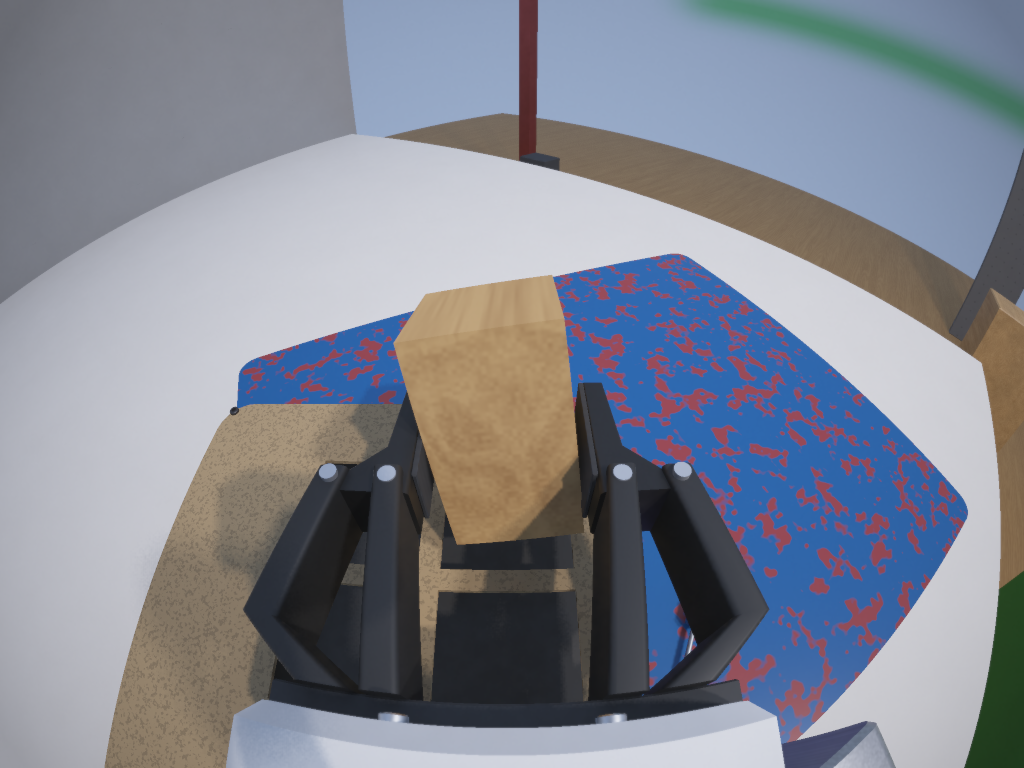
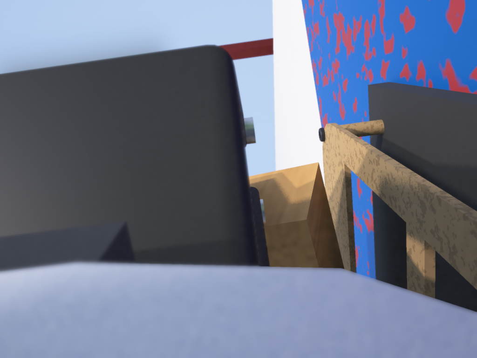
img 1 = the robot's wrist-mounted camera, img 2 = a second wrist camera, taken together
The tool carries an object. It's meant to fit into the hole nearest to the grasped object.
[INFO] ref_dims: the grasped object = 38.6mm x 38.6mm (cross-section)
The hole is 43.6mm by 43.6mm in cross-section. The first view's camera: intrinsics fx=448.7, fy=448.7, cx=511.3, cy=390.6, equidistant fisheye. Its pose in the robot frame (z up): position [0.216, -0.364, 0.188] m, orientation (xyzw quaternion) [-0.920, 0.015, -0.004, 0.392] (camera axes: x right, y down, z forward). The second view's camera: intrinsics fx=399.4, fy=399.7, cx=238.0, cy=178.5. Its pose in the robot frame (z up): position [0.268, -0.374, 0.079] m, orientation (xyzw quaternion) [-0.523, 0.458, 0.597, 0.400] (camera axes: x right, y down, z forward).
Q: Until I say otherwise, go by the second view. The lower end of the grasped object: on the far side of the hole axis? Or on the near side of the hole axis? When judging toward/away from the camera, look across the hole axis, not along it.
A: near side

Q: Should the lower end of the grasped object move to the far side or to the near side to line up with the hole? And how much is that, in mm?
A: far side, 1.9 mm

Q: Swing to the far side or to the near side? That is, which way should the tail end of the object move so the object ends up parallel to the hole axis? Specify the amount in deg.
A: near side, 17°

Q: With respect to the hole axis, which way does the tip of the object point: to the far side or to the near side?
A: near side

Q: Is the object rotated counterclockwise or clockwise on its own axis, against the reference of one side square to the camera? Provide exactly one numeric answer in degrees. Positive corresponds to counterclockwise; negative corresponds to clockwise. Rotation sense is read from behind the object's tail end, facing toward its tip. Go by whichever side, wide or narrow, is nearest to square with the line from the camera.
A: -29

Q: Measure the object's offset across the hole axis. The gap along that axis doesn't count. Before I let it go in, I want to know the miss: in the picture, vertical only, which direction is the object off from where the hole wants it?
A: Up

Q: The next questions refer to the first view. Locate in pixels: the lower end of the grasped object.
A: (519, 496)

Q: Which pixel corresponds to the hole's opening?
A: (506, 512)

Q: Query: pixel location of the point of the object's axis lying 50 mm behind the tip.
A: (493, 360)

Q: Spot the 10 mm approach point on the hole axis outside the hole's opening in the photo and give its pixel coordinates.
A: (506, 497)

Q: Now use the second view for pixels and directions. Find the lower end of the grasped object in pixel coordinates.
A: (331, 256)

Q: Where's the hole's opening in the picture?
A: (371, 268)

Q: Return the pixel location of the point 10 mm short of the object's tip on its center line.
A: (292, 261)

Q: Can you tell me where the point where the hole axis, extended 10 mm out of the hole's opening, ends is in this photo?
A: (332, 273)

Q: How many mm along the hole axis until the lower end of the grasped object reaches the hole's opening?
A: 9.8 mm

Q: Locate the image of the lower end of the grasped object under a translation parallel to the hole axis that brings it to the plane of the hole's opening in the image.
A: (370, 251)

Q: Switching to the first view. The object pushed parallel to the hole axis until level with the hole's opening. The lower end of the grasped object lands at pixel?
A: (519, 511)
